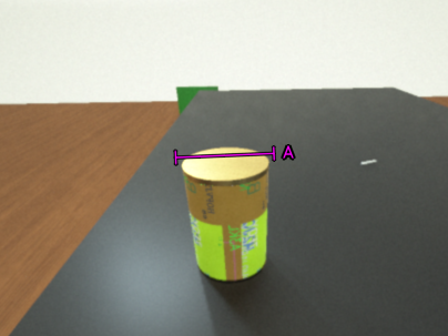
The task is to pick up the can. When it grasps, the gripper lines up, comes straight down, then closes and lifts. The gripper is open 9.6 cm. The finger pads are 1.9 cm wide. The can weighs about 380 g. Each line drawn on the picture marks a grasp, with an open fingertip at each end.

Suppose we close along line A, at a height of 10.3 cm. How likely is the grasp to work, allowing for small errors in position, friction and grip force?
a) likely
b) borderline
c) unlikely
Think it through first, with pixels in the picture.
Open fingertips: [175, 157] and [273, 153]
Way in: clear.
The fingers overlap it by 0.7 cm from their tips.
They meet a corner or a slope.
That's too steep for friction to hold.
Answer: c
